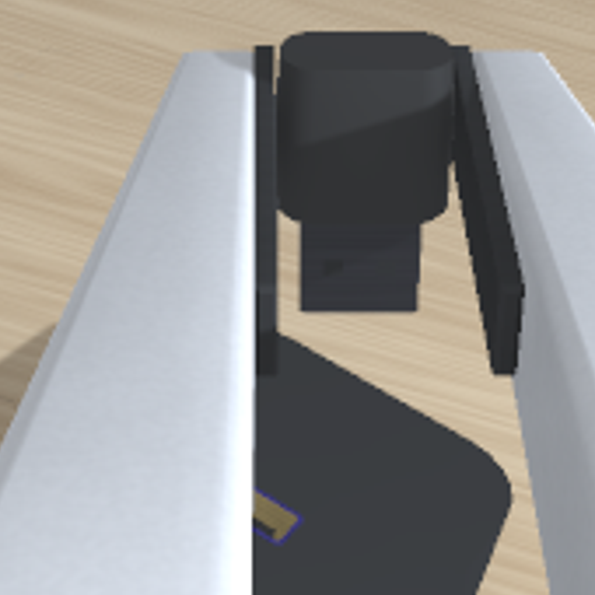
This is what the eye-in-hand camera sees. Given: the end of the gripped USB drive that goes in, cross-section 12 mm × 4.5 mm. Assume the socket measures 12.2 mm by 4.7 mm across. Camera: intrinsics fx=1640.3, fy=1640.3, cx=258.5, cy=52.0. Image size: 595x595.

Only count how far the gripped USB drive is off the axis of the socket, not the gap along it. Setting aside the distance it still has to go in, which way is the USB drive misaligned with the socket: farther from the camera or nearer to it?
Farther
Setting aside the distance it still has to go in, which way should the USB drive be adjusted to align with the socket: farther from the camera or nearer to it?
Nearer
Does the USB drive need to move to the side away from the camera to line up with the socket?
No
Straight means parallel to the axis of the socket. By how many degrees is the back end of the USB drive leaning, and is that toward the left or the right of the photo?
12°, toward the left.
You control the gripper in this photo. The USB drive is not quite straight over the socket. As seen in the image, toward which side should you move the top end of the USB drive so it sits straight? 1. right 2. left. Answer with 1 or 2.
1
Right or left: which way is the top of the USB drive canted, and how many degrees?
Left, 12 degrees
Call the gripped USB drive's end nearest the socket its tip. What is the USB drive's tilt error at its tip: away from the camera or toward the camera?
The tip is off by 3° away from the camera.
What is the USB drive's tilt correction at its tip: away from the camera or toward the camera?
The tip needs 3° toward the camera.
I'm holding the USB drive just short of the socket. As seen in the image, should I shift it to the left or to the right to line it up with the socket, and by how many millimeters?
To the left, 5.7 mm
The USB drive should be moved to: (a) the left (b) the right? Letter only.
a
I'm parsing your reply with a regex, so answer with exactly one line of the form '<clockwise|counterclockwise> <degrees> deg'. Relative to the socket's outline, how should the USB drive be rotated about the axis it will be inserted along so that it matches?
clockwise 32 deg
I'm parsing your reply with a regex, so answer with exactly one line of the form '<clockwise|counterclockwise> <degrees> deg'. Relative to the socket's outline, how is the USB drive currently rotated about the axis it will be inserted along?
counterclockwise 32 deg
